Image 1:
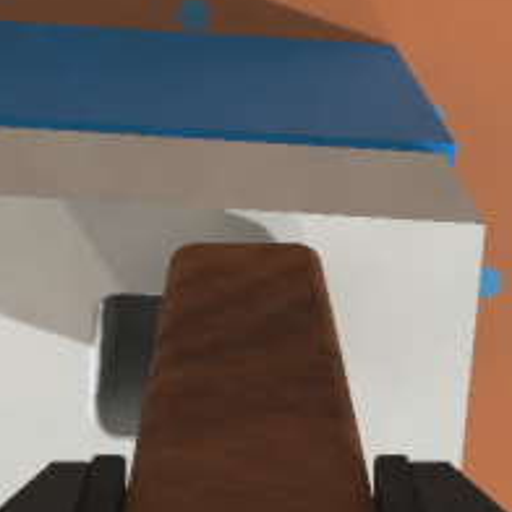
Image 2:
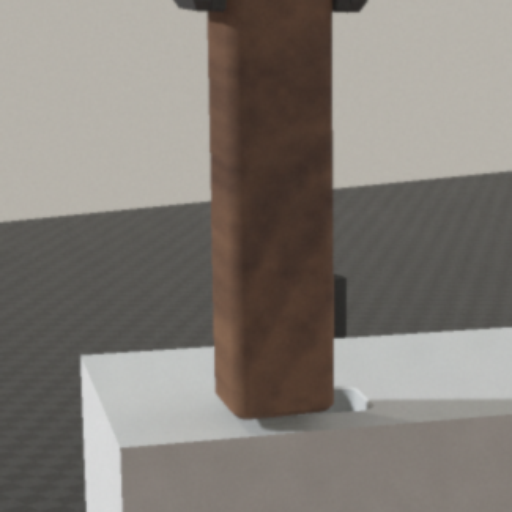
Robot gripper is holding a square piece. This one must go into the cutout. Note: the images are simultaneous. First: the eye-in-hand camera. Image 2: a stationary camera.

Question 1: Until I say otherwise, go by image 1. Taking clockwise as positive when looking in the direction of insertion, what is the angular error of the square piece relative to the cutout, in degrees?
-3.5°

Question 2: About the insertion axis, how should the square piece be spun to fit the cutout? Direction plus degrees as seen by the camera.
CW 3.5°
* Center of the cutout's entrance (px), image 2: (314,400)
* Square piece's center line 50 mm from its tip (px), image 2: (269,70)
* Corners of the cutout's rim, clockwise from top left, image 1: (95,292), (248,301), (239,444), (90,435)
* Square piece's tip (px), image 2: (274,403)
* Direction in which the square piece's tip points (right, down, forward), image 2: [-0.04, 0.97, 0.22]
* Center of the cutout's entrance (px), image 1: (168,369)
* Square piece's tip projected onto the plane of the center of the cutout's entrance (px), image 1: (245,309)
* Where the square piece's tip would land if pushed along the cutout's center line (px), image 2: (274,415)
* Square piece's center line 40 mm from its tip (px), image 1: (247,459)

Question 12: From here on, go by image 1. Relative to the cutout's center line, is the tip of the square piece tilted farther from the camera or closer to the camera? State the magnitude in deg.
Farther, 2.6°

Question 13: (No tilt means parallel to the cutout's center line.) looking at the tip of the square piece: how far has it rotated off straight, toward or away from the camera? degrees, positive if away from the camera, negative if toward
+2.6°

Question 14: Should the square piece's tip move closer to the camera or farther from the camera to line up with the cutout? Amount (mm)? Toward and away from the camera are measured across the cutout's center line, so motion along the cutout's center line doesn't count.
Farther, 7.1 mm
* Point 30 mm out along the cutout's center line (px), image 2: (311,210)
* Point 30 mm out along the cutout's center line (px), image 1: (150,493)
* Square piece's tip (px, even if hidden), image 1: (245,315)
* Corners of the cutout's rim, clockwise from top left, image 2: (254,393), (352,385), (375,408), (273,417)

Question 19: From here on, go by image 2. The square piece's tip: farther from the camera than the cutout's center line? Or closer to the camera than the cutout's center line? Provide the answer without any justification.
Closer

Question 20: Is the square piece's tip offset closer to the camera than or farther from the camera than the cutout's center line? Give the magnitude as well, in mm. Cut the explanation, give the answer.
Closer, 8.2 mm
